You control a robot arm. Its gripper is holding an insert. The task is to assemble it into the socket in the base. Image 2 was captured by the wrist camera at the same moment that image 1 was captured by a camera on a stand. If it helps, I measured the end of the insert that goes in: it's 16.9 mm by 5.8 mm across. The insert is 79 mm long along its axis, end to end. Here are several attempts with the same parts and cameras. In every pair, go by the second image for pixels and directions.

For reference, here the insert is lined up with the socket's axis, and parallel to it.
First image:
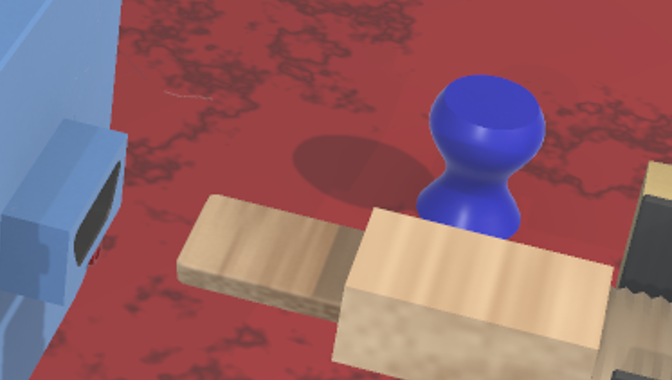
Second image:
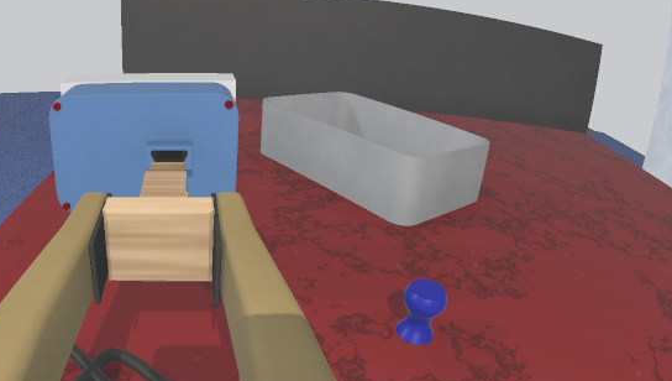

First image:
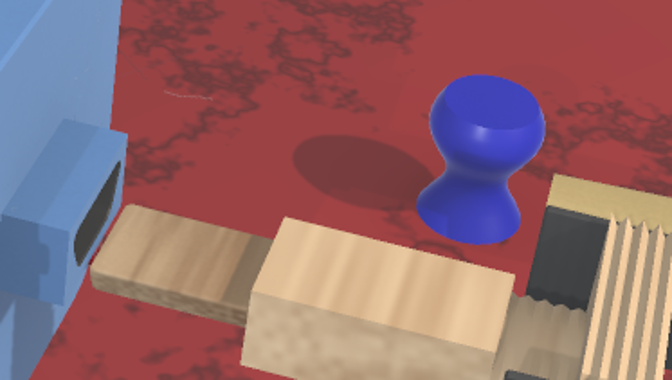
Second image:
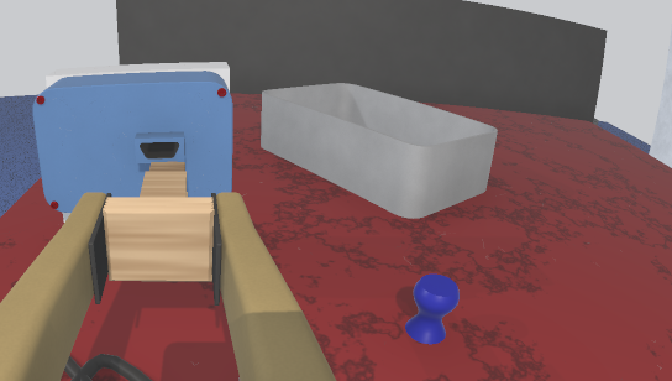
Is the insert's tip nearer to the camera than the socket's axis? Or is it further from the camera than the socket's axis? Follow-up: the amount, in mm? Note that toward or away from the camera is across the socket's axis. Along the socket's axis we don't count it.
Further, 7.5 mm
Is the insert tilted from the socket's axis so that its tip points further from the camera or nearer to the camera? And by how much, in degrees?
0°
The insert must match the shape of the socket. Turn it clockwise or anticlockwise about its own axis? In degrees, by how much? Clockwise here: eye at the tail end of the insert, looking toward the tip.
Anticlockwise, 1°
